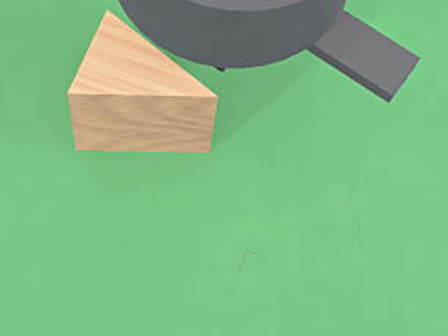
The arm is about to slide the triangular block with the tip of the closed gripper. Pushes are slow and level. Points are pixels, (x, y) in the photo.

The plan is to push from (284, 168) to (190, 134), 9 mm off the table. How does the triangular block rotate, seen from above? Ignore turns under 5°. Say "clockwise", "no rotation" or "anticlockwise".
no rotation
